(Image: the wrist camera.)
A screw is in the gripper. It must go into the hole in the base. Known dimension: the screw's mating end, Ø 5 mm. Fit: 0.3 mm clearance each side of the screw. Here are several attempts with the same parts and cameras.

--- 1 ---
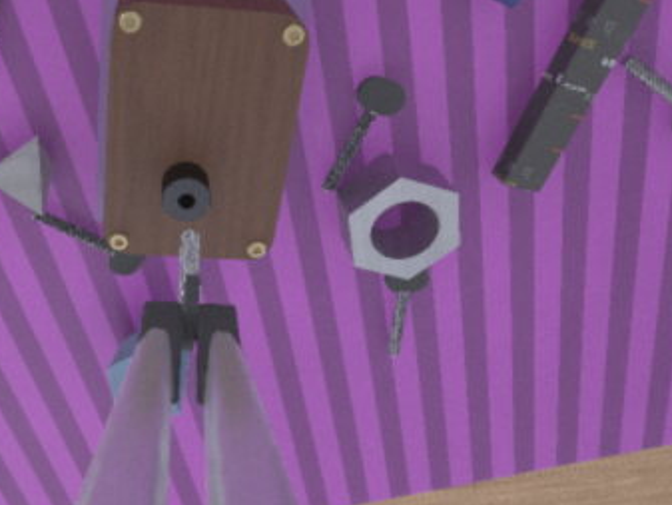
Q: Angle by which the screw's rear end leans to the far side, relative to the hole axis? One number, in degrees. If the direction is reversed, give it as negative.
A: -9
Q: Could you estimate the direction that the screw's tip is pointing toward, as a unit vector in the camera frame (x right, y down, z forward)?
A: [0.01, -0.33, 0.94]
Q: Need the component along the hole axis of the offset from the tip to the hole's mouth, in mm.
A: 17.6 mm

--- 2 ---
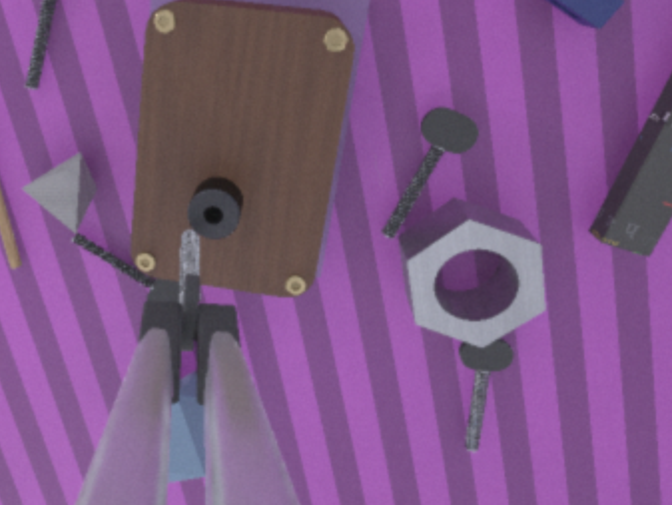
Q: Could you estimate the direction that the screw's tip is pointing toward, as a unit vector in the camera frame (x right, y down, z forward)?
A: [0.01, -0.33, 0.94]
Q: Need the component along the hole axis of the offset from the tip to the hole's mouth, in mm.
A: 3.0 mm
